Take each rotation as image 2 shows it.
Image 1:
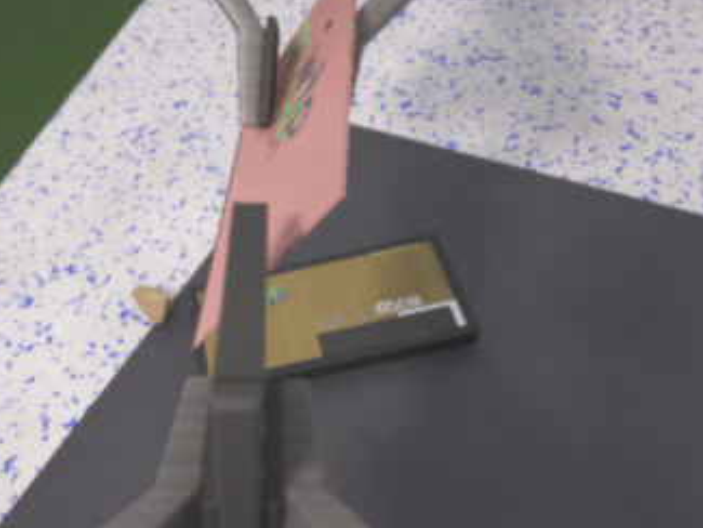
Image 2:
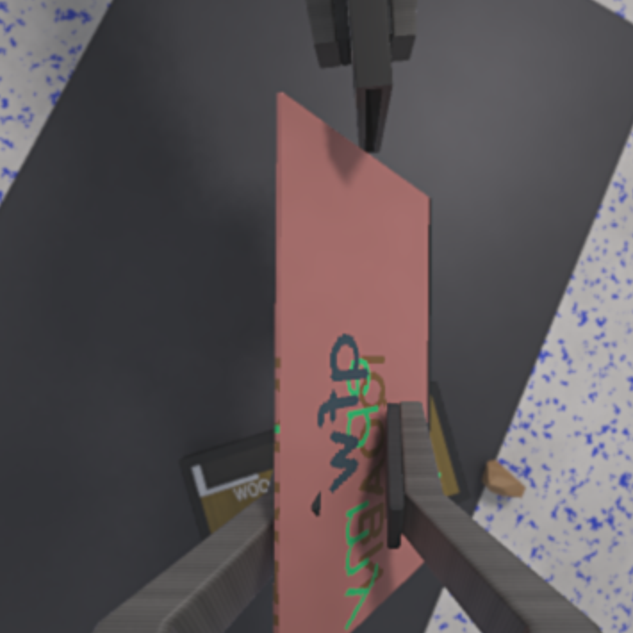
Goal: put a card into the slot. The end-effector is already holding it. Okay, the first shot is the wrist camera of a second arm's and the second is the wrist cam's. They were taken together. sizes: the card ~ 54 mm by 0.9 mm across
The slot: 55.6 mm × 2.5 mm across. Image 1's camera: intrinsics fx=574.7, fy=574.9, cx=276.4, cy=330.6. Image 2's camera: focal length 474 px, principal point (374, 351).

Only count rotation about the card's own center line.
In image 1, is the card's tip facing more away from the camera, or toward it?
Toward
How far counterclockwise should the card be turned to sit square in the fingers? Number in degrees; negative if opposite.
-30
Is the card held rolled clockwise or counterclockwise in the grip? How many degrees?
Counterclockwise, 30 deg
